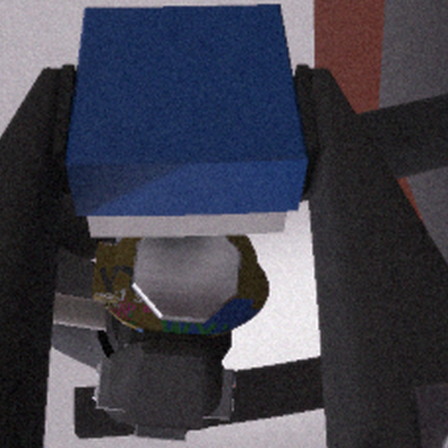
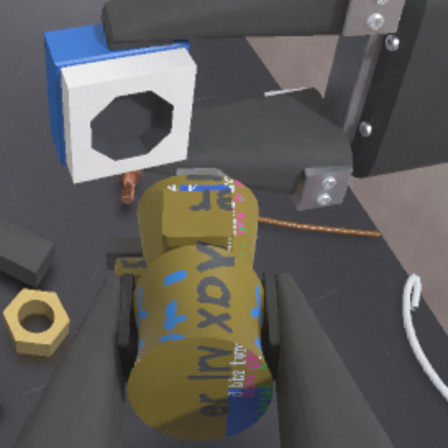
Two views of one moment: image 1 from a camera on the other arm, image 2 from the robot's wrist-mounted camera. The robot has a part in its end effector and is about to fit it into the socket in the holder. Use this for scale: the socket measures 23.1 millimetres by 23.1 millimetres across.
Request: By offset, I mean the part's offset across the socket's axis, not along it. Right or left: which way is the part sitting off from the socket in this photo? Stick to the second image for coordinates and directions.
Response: right

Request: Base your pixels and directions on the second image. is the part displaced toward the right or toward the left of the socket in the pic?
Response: toward the right

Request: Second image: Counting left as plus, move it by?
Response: 6.4 mm

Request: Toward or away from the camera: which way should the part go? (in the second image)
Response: Toward the camera

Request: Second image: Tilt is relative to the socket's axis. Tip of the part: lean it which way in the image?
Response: Left

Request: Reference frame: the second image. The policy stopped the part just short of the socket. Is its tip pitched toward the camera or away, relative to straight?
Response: Its tip is pitched away from the camera.

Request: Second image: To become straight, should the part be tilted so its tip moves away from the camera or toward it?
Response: It should be tilted so its tip moves toward the camera.

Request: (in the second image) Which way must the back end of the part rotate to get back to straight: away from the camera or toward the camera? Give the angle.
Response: Away from the camera, 10°
